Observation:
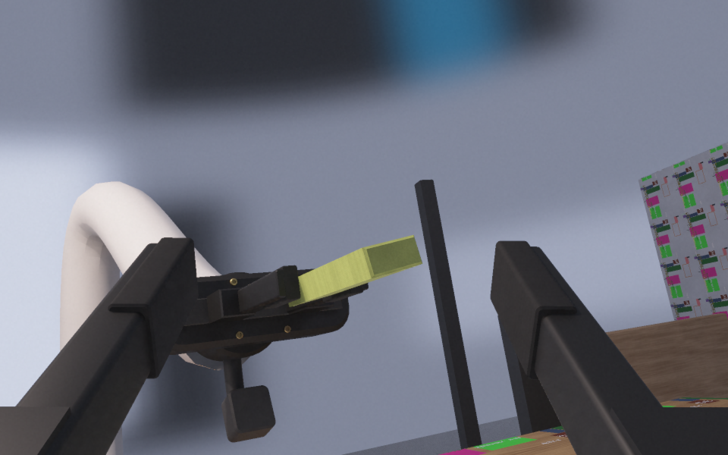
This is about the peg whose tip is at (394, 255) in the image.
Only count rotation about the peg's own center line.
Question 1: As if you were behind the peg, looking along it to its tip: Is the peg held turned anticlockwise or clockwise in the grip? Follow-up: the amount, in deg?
10 degrees clockwise

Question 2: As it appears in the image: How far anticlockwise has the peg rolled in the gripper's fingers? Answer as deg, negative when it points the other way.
10

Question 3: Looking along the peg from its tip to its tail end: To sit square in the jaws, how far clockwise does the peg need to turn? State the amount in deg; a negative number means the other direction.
10
